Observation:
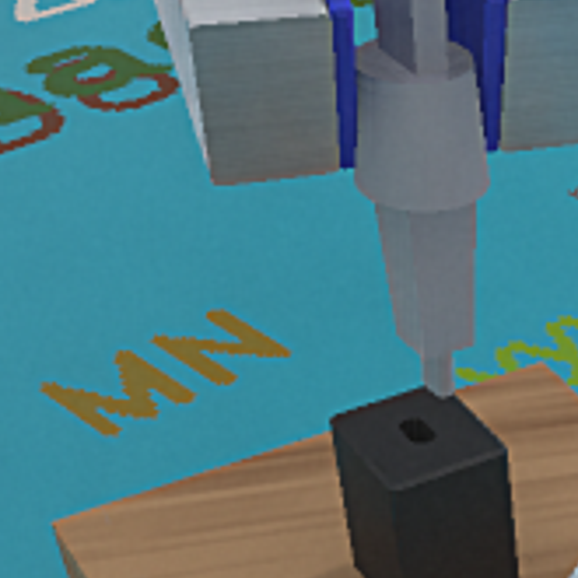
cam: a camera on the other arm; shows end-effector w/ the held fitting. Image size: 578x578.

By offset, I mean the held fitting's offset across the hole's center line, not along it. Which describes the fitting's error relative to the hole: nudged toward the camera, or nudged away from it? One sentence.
It's nudged toward the camera.

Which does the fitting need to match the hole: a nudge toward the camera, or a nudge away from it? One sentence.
It needs a nudge away from the camera.

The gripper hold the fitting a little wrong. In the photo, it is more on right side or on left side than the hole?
Right side

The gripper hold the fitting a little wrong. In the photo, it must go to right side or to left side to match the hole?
Left side

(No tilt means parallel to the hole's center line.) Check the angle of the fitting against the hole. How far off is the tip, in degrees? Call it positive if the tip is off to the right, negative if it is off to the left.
-1.9°

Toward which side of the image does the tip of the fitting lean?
Left

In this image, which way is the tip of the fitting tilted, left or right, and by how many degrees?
Left, 1.9 degrees
